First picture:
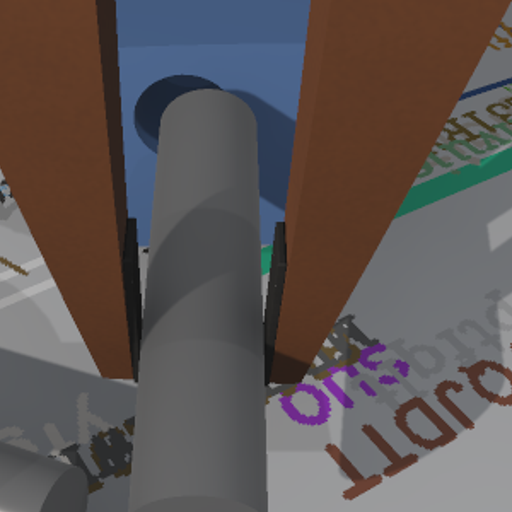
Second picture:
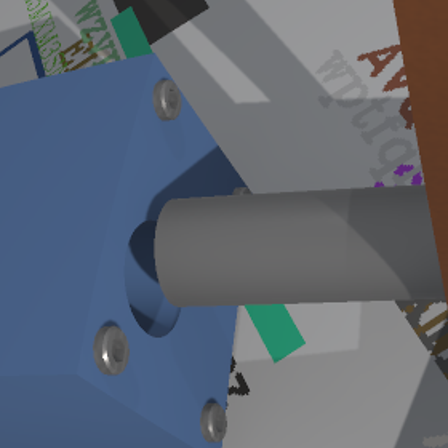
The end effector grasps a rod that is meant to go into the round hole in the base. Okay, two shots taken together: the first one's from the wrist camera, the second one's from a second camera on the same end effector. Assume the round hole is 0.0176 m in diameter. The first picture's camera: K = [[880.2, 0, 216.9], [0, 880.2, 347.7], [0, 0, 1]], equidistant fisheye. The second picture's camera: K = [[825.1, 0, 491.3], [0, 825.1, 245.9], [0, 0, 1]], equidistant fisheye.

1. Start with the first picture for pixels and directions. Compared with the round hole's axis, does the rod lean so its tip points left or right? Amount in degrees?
Left, 1 degree
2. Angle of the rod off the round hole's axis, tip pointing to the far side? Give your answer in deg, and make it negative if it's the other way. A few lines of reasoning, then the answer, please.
If it were straight, the rod would be seen about 32° from end-on
It's seen about 38° from end-on
Its rear end leans 38 - 32 = 6° to the far side, so its tip points to the near side
=> -6
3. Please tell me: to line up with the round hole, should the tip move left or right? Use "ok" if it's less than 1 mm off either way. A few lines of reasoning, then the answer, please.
Tip at (208, 128), round hole at (184, 119)
Gap along the axis ≈ 3.1 mm
Pushed straight in, it lands at (208, 118)
Its miss has a component of 23.9 px right
Scale that way ≈ 5.87 px/mm
Offset = 23.9 / 5.87 = 4.1 mm
=> Left
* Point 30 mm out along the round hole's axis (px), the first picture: (174, 228)
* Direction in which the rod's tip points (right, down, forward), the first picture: [0.01, -0.79, 0.61]
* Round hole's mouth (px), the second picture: (155, 278)
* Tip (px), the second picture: (176, 252)
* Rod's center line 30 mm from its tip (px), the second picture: (370, 244)
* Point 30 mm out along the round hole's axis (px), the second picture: (342, 262)
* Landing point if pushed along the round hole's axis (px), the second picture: (159, 254)
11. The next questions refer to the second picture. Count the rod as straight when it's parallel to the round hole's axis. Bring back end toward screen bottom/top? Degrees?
Toward screen top, 3°
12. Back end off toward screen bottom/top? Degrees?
Toward screen bottom, 3°
